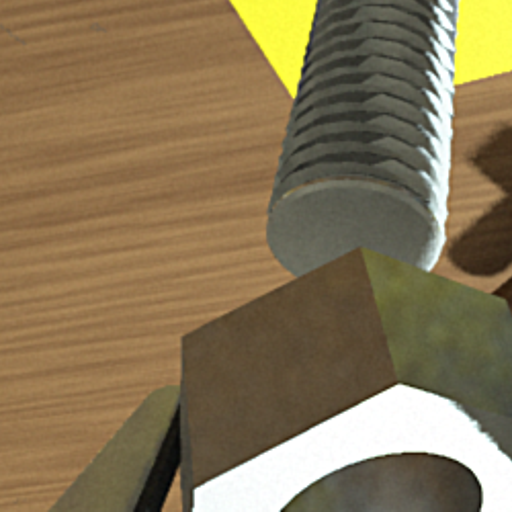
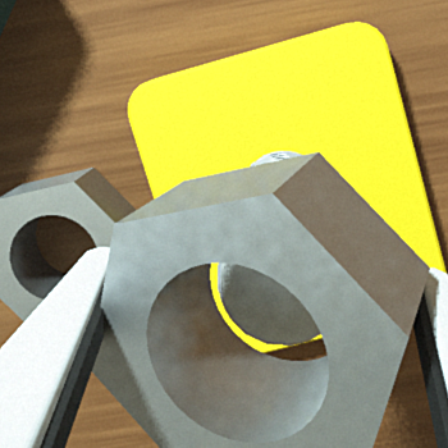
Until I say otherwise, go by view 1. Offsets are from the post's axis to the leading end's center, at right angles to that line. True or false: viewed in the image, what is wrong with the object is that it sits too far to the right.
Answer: True

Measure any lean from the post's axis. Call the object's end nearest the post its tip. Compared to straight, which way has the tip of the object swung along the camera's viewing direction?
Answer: Away from the camera

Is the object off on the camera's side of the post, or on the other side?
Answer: the other side

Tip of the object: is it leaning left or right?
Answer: Left.
